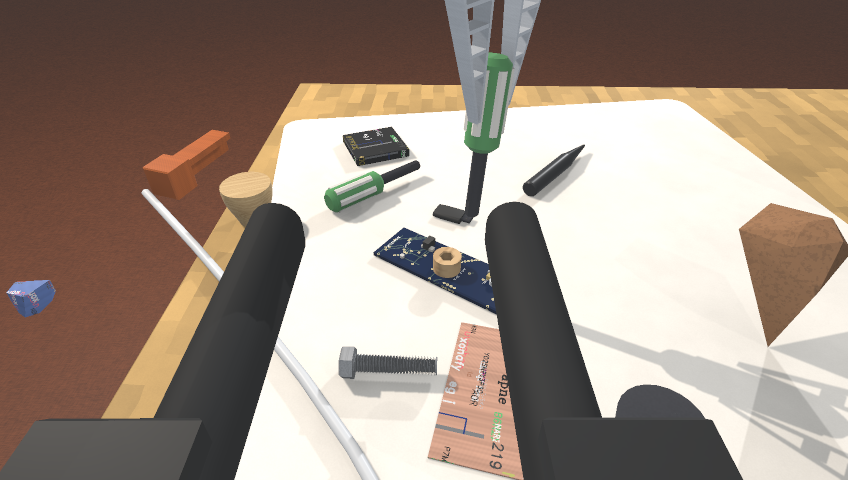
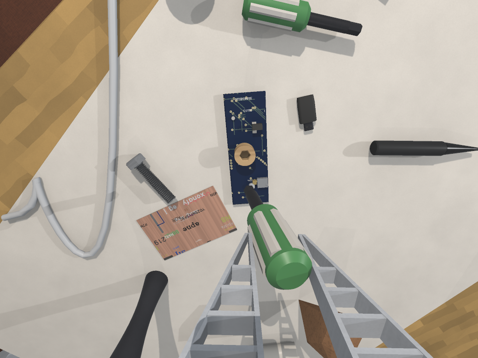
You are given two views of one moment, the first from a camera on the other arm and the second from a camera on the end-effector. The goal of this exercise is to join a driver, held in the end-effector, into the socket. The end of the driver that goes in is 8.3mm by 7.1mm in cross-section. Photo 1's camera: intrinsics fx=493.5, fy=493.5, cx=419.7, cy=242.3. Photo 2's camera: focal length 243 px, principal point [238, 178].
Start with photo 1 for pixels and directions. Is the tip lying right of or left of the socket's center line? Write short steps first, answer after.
Tip at [471, 214], socket at [447, 255]
Gap along the axis ≈ 39.0 mm
Pushed straight in, it lands at [467, 264]
Its miss has a component of 20.7 px right
Scale that way ≈ 1.57 px/mm
Offset = 20.7 / 1.57 = 13.2 mm
Final answer: right

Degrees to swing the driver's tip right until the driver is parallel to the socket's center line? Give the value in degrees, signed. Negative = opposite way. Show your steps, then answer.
Tip at [471, 214]
50 mm back along its center line: [483, 132]
If it were straight, that would be at [477, 136]
The difference has a component of 6.0 px right
At about 1.92 px/mm, that's 6.0 / 1.92 = 3.1 mm
Its rear end leans asin(3.1 / 50) = 4° that way, so its tip points left
Final answer: 4

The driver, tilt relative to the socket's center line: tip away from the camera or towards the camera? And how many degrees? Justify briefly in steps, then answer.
If it were straight, the driver would be seen about 55° from end-on
It's seen about 61° from end-on
Its rear end leans 61 - 55 = 6° away from the camera, so its tip points towards the camera
Final answer: towards, 6 deg

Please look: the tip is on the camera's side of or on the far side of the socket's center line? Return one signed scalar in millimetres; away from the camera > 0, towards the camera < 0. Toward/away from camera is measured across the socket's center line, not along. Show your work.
Photo 1: tip at [471, 214], socket at [447, 255]
Photo 2: tip at [248, 189], socket at [245, 155]
Let g be the gap along the axis, d the offset away from photo 1's camera, and s the offset to the right in photo 1
s ≈ 13.2 mm
In photo 1 it looks 24.6 mm out along the axis: 0.76 g + 0.65 d - 0.02 s = 24.6
In photo 2 it looks -2.2 mm across the axis (right is positive): 0.93 d + 0.37 s = -2.2
Solving: g = 39.2 mm, d = -7.6 mm
Final answer: -7.6
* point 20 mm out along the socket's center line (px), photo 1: [448, 231]
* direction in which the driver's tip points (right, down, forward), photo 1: [-0.07, 0.83, 0.55]
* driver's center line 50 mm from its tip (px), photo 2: [266, 225]
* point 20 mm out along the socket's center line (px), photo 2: [246, 162]
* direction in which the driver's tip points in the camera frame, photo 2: [-0.15, -0.33, 0.93]
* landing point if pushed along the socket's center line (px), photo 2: [245, 172]
